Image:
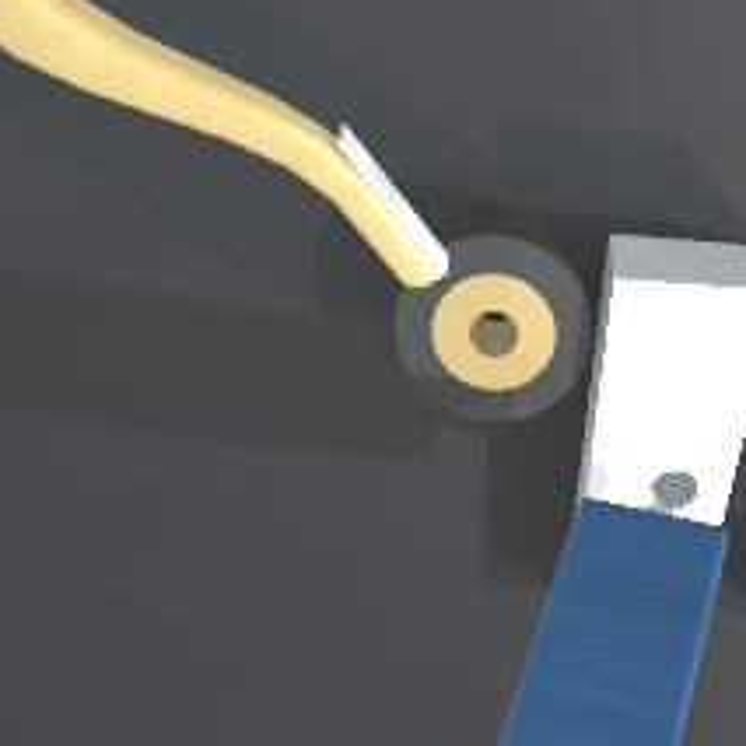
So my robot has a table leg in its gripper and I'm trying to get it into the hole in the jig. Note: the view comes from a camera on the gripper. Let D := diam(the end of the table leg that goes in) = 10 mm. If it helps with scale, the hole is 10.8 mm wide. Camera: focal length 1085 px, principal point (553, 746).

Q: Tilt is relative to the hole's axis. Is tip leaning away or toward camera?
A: away
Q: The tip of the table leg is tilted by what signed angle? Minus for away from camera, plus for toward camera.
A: -4°
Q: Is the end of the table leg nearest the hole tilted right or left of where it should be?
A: right
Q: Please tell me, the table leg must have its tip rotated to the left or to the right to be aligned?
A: To the left.
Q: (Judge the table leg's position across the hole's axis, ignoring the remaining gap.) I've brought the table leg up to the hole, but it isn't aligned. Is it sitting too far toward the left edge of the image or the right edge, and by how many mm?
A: The left edge, 4.5 mm
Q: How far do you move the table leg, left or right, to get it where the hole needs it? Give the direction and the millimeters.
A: 4.5 mm right
